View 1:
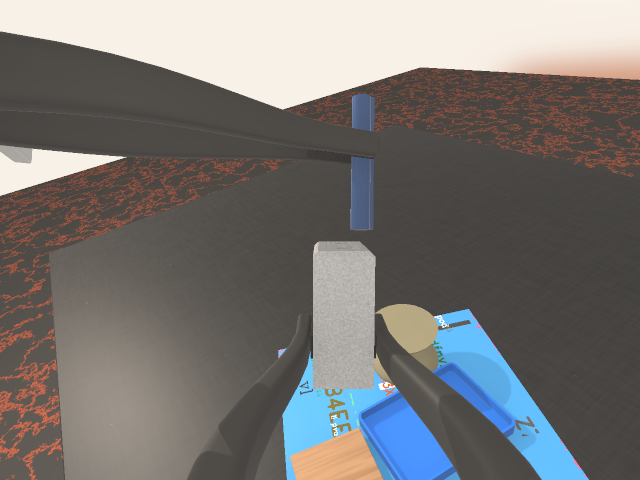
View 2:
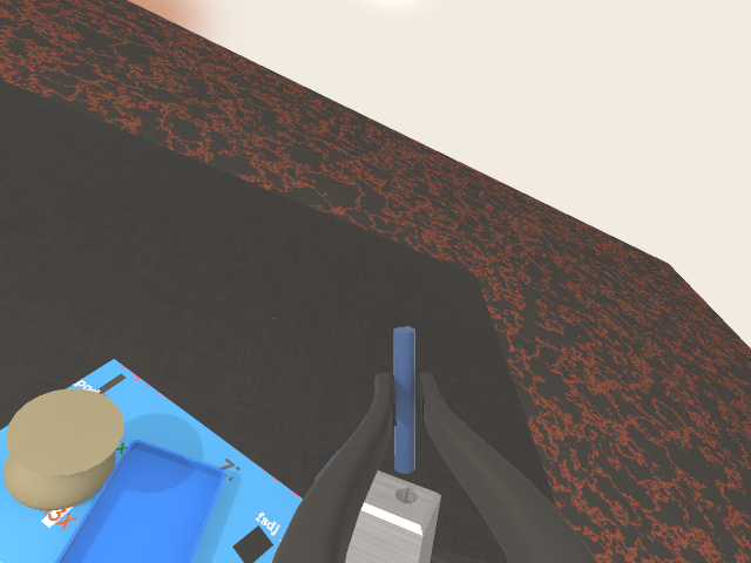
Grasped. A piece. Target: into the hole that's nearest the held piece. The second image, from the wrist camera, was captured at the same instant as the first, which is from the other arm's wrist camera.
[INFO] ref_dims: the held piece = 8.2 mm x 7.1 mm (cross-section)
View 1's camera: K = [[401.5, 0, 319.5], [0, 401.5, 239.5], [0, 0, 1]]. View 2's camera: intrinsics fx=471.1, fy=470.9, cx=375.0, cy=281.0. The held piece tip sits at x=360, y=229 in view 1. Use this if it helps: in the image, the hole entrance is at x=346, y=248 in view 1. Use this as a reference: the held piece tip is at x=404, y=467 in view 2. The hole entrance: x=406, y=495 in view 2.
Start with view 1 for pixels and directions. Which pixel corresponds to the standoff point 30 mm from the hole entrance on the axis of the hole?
x=347, y=163

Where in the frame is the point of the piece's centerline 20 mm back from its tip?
x=360, y=175

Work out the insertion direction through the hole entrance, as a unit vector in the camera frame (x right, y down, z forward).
[0.00, 1.00, 0.09]

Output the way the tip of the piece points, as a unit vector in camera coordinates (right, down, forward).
[-0.02, 1.00, -0.06]

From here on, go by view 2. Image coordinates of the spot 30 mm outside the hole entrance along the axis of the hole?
x=418, y=416

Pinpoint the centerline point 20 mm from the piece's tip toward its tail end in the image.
x=404, y=413

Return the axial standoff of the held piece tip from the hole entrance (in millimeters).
6

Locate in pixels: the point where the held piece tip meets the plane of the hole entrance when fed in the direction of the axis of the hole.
x=402, y=483

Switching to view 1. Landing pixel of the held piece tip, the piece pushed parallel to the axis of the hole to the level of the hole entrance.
x=359, y=247

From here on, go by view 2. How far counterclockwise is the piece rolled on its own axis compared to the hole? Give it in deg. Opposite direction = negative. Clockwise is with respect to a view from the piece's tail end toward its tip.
2.6

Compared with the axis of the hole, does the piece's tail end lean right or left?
Left

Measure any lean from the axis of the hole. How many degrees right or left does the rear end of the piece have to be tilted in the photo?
7.9° right.

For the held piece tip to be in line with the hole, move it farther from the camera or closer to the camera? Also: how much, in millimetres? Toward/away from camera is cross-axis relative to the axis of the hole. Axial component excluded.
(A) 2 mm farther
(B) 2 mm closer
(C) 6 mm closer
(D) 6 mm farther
C

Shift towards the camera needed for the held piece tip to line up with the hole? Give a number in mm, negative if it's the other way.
6

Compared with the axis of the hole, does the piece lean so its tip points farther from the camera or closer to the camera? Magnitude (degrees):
3.0° closer
